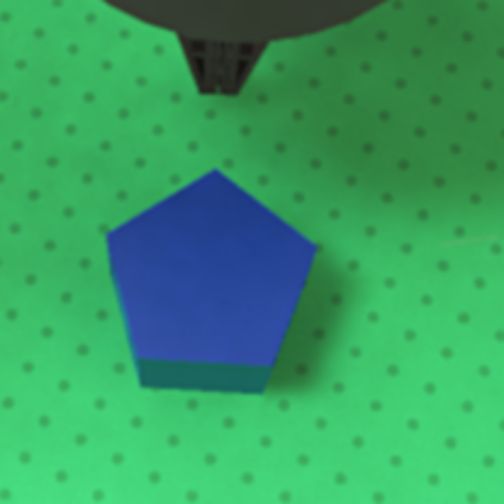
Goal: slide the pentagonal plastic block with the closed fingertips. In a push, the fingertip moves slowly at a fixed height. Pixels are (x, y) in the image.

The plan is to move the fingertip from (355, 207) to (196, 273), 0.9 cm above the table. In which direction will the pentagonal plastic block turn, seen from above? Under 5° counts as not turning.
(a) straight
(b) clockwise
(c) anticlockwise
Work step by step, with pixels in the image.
In the image, it goes mostly left.
The center of mass is at (207, 292). Projected to the push's height, it's at (206, 299).
The push's line passes above the center of mass.
Pushing left, above the center of mass, turns it counterclockwise.
Answer: c
